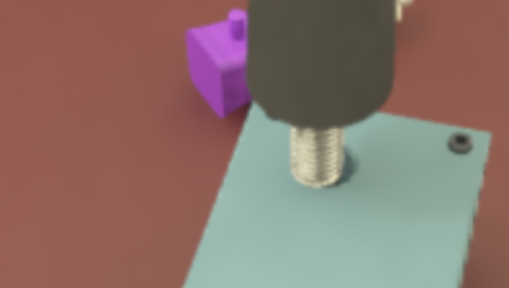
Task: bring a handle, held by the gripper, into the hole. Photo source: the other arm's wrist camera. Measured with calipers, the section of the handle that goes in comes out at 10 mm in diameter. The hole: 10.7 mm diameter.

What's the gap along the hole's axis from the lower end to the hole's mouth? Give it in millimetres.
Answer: 1 mm
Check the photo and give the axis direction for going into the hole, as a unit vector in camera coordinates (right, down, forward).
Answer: [-0.01, 0.54, 0.84]
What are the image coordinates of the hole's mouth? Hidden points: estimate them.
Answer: [327, 163]
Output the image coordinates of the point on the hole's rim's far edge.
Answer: [327, 143]
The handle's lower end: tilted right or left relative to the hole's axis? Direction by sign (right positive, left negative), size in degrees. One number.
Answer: 0
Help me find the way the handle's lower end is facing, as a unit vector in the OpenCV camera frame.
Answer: [-0.02, 0.53, 0.85]
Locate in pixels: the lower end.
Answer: [316, 169]
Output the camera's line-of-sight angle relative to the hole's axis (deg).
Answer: 43
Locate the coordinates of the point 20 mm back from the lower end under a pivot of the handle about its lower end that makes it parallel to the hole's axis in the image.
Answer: [318, 90]
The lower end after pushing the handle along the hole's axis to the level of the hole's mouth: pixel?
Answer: [316, 174]
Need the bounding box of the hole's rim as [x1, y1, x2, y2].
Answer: [299, 143, 355, 184]
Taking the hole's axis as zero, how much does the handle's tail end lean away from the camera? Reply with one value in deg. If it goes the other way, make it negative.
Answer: 0
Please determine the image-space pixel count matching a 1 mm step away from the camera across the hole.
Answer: 3.9
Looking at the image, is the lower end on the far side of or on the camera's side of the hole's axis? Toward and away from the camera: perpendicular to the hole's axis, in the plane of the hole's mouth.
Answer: camera's side
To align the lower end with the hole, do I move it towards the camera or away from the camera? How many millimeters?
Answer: 3 mm away
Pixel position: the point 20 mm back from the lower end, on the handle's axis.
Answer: [319, 90]
